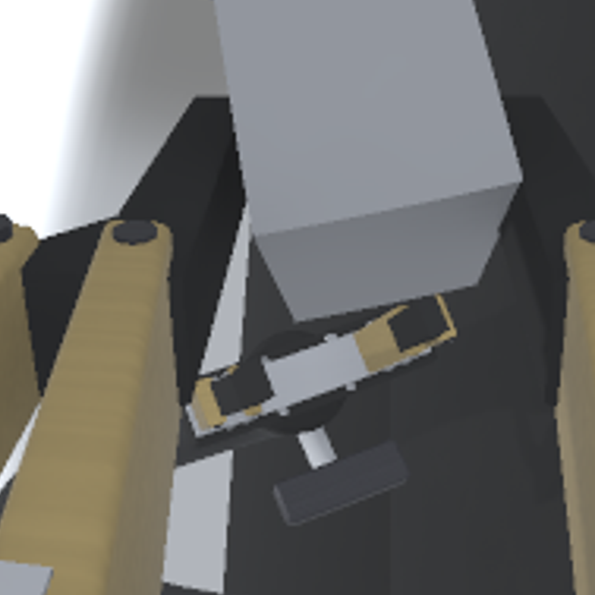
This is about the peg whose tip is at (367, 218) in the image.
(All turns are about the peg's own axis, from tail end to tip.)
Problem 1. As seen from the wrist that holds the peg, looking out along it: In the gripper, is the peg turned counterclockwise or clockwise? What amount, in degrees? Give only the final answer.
Counterclockwise, 12°
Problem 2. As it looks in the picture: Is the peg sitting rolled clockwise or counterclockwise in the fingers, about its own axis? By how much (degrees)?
Counterclockwise, 12°
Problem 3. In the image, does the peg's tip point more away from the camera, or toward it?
Away
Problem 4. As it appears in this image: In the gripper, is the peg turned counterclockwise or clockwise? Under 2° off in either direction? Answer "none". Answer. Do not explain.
Counterclockwise
